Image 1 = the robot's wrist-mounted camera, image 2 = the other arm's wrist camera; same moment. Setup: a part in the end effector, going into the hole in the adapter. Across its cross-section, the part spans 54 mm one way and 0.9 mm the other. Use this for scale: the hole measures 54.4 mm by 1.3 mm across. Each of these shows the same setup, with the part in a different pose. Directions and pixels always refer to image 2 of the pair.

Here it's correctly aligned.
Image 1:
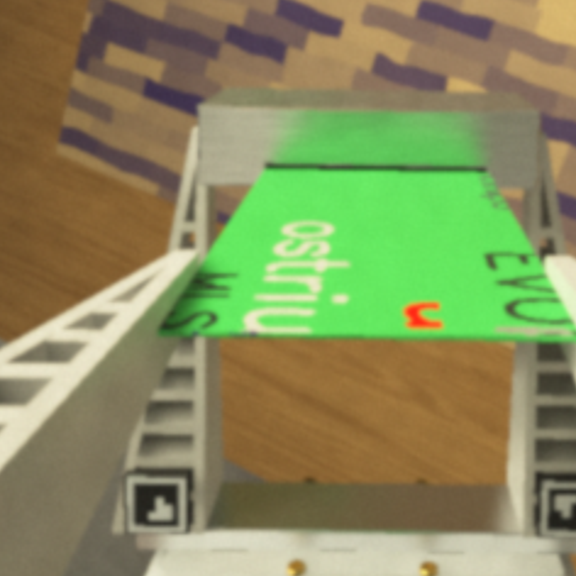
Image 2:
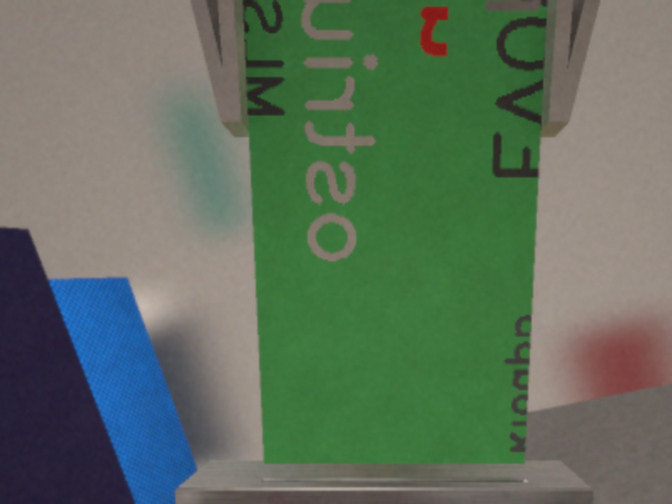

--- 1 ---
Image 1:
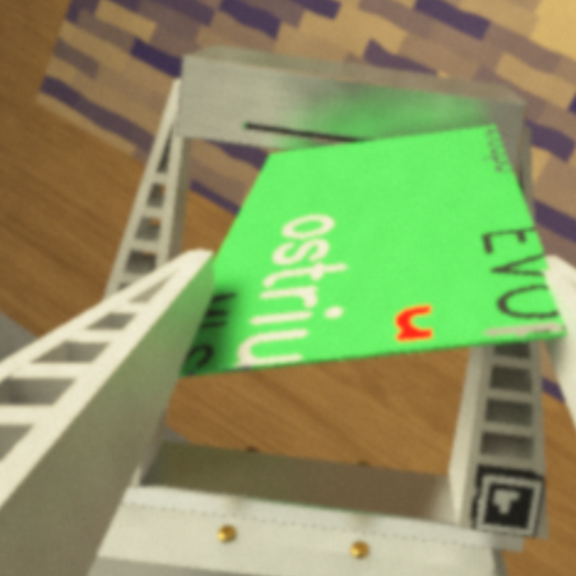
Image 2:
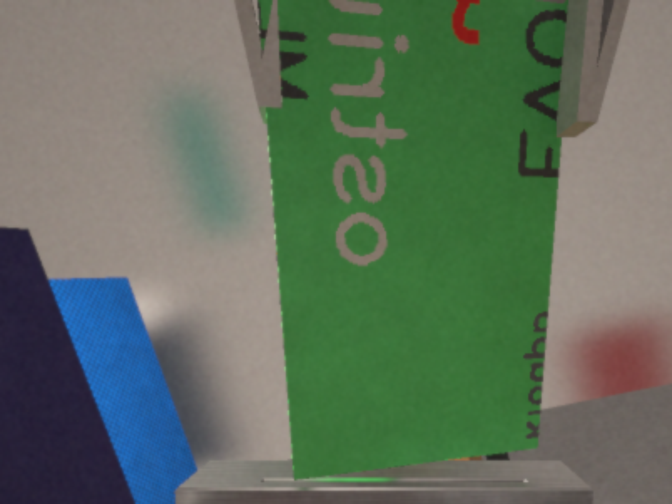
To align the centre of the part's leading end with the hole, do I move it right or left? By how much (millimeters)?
Left, 6 mm

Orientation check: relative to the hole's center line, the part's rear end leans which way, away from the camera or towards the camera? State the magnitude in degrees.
Towards, 7 deg

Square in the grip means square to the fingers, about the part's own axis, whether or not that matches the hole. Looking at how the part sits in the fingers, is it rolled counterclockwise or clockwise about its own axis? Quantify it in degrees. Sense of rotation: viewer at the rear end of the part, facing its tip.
Counterclockwise, 9 deg

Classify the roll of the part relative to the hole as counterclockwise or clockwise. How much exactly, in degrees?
Counterclockwise, 16 deg

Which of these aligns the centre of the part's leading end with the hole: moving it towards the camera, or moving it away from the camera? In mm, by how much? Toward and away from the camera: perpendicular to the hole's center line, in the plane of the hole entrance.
Towards, 2 mm

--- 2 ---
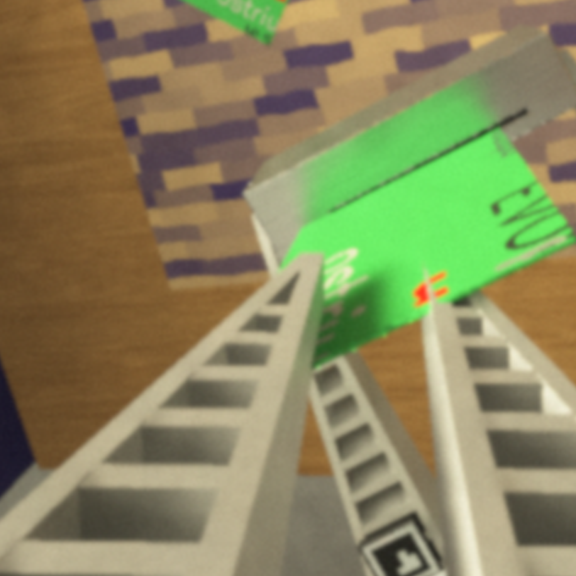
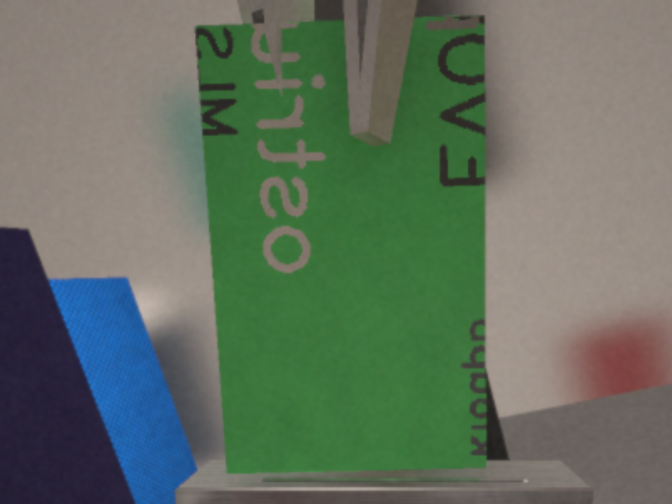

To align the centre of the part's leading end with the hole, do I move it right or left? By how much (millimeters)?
Right, 8 mm

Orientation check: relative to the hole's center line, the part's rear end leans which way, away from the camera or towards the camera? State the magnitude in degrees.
Away, 3 deg

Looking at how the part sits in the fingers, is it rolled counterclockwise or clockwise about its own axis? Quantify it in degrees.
Counterclockwise, 29 deg

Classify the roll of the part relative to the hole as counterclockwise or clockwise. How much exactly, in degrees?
Clockwise, 1 deg

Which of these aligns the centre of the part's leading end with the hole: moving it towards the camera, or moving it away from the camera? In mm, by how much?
0 mm

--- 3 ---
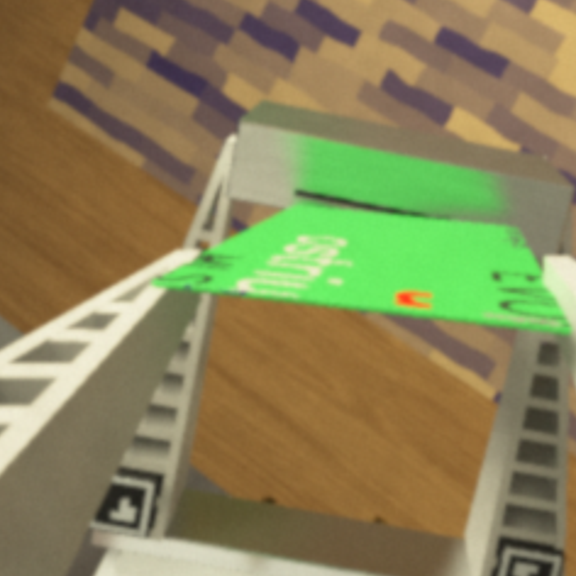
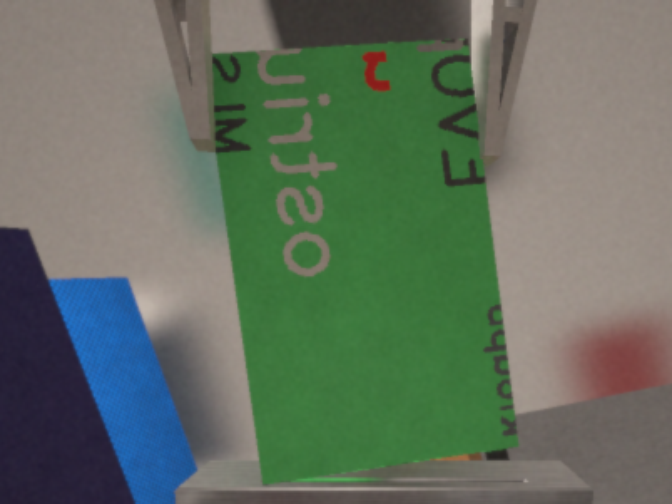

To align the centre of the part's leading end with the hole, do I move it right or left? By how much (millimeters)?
0 mm

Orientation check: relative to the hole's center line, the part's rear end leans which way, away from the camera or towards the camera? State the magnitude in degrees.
Away, 8 deg

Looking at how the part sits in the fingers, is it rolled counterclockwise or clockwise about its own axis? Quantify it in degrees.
Clockwise, 4 deg

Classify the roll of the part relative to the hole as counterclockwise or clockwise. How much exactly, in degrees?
Counterclockwise, 7 deg

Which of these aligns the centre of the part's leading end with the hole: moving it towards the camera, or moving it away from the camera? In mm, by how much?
0 mm
